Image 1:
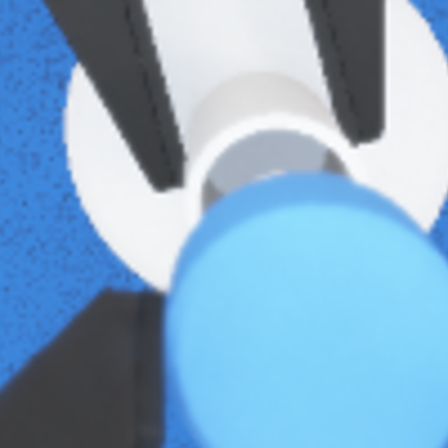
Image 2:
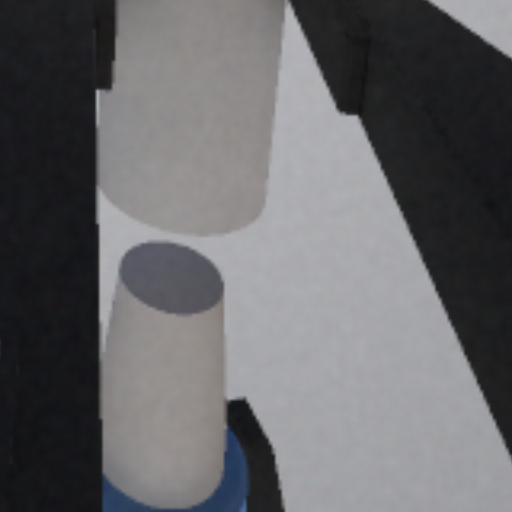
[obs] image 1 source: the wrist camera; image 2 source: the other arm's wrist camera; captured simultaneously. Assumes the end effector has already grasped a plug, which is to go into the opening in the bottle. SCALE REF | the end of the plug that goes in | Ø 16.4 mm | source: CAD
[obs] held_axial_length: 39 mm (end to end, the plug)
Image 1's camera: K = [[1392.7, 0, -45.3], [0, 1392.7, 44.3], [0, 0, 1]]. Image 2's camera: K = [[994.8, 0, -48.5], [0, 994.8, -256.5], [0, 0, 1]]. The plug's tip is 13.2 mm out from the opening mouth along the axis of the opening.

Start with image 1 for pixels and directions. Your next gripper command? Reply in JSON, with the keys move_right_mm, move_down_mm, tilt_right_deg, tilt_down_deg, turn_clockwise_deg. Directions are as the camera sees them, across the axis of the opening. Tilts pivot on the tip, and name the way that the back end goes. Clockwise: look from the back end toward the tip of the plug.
{"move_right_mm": 0.0, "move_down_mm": 0.0, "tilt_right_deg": 0, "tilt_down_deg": 0, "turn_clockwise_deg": 0}
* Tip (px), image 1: (286, 233)
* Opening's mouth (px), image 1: (278, 205)
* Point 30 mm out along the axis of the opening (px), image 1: (298, 277)
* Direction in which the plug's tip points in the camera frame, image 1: [0.17, -0.10, 0.98]
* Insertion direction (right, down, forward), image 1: [0.17, -0.10, 0.98]
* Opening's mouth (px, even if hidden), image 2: (178, 179)
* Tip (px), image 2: (171, 276)
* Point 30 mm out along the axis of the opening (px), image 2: (160, 392)
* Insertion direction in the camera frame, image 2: [0.03, -0.98, -0.19]
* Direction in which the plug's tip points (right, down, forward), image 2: [0.03, -0.98, -0.19]
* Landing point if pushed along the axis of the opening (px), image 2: (179, 179)
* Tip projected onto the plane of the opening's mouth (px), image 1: (278, 204)

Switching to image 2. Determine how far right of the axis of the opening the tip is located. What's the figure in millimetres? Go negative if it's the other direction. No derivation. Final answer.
0
